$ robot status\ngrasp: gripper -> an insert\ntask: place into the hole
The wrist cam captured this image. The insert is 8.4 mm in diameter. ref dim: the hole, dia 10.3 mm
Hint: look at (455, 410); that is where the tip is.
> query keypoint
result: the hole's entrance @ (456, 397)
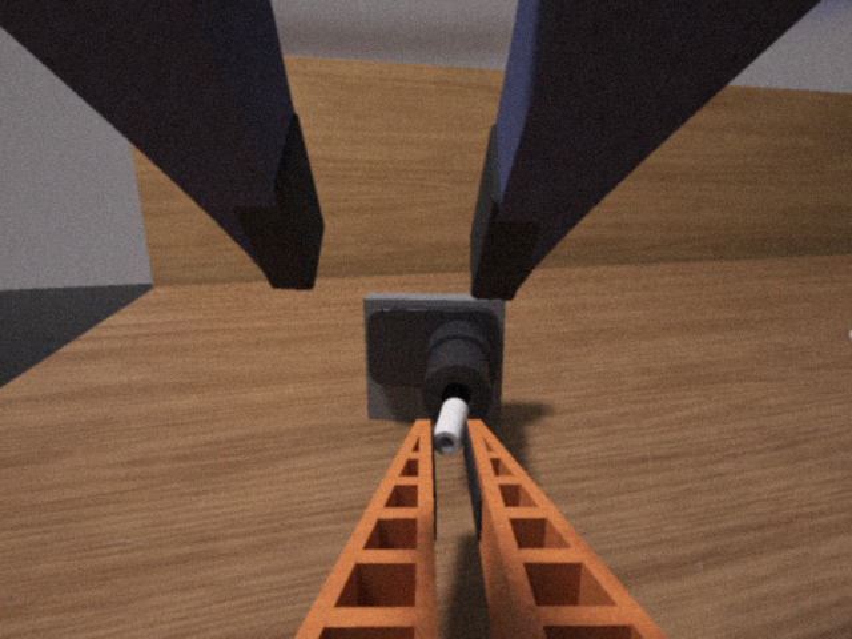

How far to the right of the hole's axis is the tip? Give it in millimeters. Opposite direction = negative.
-0.2
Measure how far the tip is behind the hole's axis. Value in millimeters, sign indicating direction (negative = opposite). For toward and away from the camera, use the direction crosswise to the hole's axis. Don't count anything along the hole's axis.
-0.9
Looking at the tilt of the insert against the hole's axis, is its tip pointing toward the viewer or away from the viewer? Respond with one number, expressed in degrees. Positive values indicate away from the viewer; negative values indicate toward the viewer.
-2
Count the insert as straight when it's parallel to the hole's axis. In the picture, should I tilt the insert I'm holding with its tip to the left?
Yes
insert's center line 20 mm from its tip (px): (446, 443)
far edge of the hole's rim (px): (456, 410)
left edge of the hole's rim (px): (442, 396)
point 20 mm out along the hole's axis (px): (455, 424)
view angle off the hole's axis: 25°
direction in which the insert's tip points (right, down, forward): [0.19, -0.29, 0.94]
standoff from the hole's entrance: 11.8 mm
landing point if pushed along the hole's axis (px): (456, 395)
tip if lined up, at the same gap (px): (455, 412)
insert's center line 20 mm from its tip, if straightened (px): (453, 441)
